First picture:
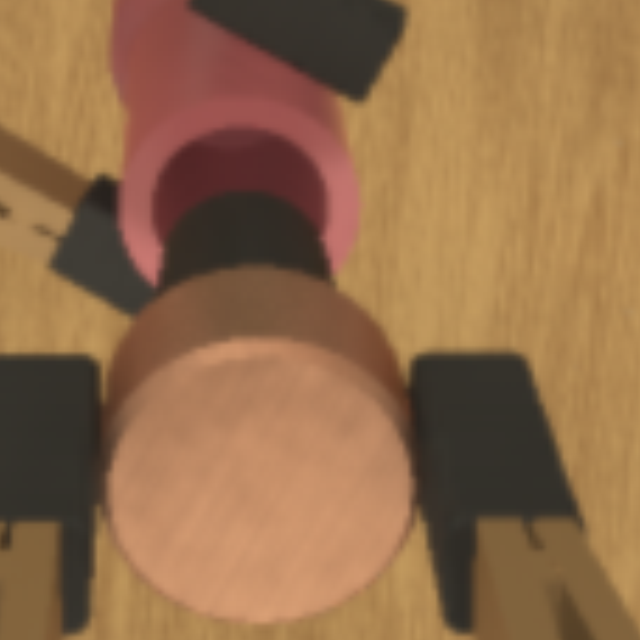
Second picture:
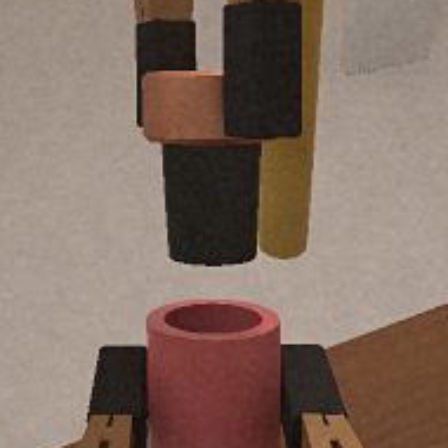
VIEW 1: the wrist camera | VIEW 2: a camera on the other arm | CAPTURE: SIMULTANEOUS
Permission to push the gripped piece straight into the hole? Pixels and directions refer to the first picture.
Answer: Yes. It's lined up and straight, so push it straight in.
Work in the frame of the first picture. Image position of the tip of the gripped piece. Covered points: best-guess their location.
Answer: [244, 267]
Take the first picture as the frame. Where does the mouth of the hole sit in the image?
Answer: [240, 209]
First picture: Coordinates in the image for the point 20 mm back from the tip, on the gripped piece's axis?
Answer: [252, 384]
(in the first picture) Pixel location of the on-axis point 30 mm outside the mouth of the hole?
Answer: [251, 372]
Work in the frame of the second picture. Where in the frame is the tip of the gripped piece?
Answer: [212, 255]
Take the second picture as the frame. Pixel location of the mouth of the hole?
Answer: [212, 317]
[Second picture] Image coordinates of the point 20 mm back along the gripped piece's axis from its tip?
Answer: [211, 150]
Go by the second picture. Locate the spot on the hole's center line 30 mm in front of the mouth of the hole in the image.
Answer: [211, 160]
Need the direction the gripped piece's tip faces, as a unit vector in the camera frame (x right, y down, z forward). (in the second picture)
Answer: [0.01, 1.00, 0.04]
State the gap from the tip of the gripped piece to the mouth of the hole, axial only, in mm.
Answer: 11.9
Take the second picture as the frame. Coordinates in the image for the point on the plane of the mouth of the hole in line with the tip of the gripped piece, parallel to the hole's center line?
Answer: [212, 317]
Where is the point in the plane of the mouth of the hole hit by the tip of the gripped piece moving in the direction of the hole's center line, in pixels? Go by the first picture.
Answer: [240, 209]
